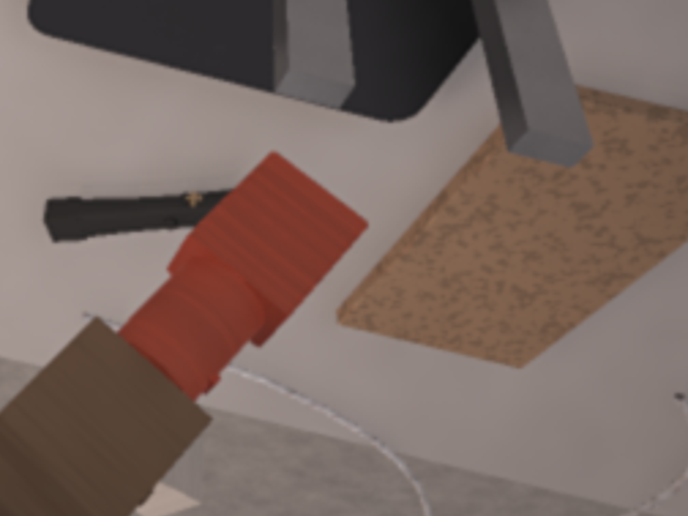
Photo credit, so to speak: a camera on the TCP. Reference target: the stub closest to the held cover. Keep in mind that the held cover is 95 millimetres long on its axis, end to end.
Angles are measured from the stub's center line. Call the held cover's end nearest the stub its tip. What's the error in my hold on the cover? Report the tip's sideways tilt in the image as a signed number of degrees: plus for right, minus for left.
32.7°
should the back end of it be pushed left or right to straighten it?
right
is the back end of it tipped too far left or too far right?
left
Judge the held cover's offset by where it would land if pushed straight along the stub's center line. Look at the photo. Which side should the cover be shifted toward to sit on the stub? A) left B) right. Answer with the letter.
B
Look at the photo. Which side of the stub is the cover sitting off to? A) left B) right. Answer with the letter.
A
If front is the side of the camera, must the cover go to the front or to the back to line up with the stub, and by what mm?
To the back, 1 mm.
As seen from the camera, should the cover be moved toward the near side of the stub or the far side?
far
